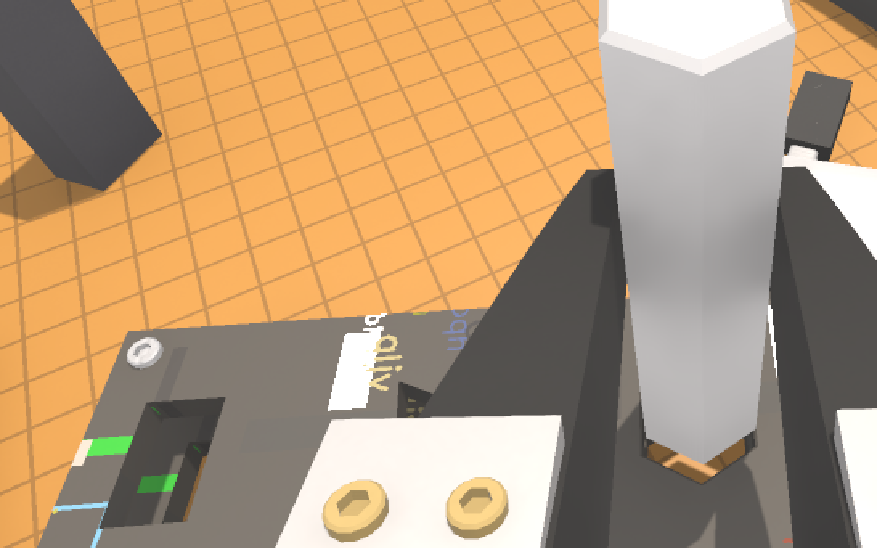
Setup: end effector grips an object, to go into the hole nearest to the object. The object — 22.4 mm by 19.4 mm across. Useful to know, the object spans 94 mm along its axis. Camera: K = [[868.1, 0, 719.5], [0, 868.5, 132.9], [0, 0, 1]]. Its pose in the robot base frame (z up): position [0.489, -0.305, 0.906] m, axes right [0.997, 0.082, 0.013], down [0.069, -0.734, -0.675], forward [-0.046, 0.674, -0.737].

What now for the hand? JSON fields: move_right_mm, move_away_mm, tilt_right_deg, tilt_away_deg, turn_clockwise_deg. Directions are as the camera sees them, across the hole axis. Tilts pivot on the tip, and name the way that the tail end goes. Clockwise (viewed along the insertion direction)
{"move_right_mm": -0.3, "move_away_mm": -0.1, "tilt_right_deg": 0, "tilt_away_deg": 0, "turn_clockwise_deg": 0}
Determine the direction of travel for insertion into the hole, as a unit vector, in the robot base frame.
[0.00, 0.00, -1.00]
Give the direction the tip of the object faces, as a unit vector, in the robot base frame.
[0.00, 0.00, -1.00]
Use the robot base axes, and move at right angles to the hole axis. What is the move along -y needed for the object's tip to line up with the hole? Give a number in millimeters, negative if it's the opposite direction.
0
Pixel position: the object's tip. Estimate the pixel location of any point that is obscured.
(698, 405)
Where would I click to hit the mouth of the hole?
(697, 418)
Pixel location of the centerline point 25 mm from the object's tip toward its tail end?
(698, 336)
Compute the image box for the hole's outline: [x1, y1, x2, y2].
[641, 363, 754, 478]
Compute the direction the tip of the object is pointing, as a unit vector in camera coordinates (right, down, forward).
[-0.01, 0.68, 0.74]
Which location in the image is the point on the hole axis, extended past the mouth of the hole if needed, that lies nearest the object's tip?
(697, 406)
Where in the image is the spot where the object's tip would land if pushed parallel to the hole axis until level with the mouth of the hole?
(699, 418)
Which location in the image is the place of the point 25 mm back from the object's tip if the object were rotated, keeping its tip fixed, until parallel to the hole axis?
(698, 336)
